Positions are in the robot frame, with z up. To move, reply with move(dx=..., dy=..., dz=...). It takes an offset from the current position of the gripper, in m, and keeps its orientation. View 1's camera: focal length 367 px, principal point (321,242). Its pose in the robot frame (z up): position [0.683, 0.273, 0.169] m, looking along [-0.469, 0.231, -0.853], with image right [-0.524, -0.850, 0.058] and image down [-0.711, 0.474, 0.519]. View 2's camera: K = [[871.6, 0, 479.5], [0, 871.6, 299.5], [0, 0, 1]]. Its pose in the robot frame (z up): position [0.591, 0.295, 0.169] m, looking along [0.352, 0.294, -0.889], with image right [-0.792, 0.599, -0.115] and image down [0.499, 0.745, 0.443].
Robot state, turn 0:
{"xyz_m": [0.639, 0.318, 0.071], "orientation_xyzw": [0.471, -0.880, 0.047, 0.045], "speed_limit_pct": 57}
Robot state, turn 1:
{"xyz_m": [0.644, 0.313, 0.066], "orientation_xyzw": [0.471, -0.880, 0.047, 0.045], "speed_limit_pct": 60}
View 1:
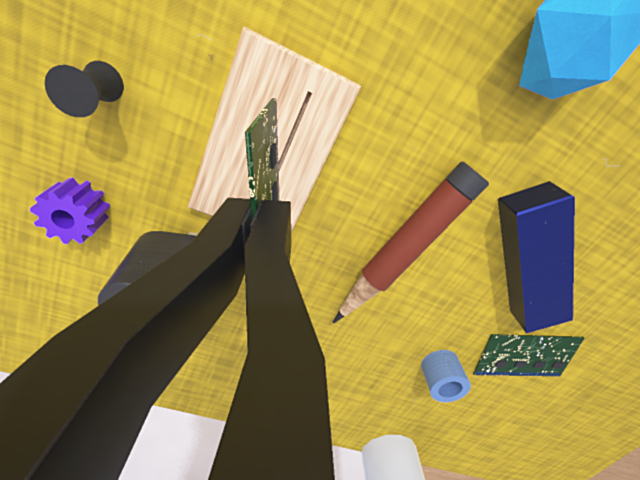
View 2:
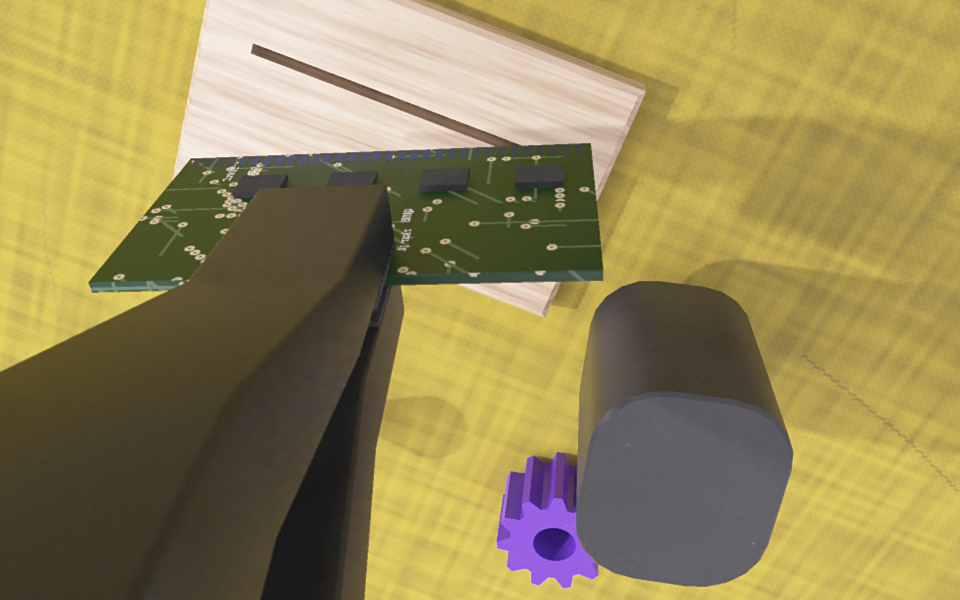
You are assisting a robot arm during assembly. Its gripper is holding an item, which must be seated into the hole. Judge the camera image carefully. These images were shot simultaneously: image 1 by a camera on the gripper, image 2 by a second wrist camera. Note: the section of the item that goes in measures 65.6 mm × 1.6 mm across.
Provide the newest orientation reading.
[0.471, -0.880, 0.047, 0.045]

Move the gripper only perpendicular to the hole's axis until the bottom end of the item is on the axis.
move(dx=0.000, dy=0.000, dz=0.000)

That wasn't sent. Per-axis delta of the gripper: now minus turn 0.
[0.005, -0.005, -0.005]

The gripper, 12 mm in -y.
move(dx=0.000, dy=-0.012, dz=0.000)
